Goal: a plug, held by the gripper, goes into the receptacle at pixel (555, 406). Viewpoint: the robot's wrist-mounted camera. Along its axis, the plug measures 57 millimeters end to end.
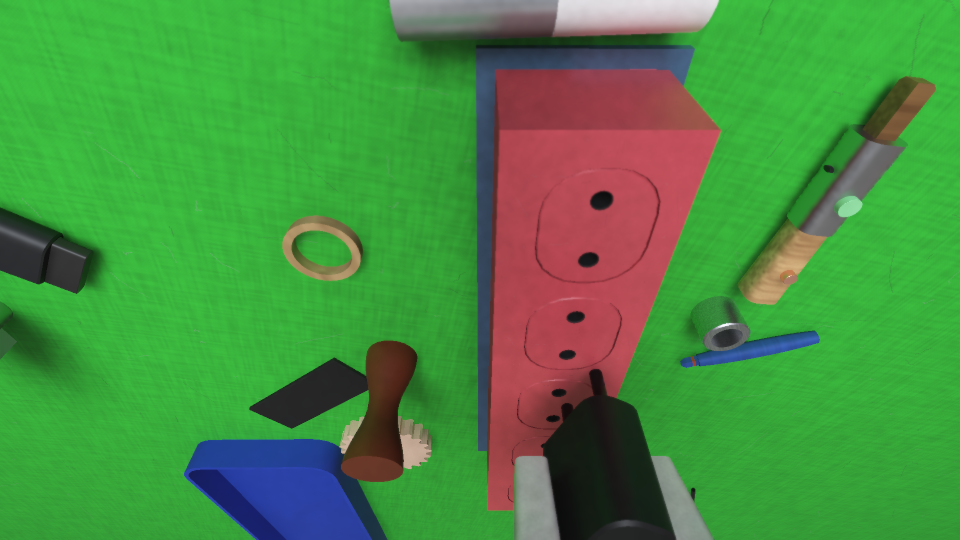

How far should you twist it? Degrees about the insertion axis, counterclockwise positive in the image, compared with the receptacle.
+24.4

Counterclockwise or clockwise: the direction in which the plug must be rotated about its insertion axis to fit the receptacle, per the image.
counterclockwise

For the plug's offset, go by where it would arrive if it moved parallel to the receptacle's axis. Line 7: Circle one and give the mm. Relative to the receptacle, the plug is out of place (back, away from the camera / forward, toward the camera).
Forward, toward the camera, 13.9 mm

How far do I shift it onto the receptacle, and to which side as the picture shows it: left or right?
9.9 mm to the left

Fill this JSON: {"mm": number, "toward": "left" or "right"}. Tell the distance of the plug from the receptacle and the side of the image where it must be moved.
{"mm": 9.9, "toward": "left"}

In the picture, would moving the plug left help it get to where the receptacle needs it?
Yes

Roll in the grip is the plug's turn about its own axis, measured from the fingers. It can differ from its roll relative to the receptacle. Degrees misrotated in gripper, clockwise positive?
+24.8°

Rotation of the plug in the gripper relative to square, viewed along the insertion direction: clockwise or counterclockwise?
Clockwise

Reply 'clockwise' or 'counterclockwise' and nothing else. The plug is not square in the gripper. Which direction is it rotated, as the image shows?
clockwise

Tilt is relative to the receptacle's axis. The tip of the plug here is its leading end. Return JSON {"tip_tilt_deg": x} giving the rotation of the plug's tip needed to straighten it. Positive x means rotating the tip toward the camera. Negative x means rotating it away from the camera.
{"tip_tilt_deg": 12.0}

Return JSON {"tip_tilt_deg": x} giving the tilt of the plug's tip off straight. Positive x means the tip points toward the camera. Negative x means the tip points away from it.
{"tip_tilt_deg": -12.0}
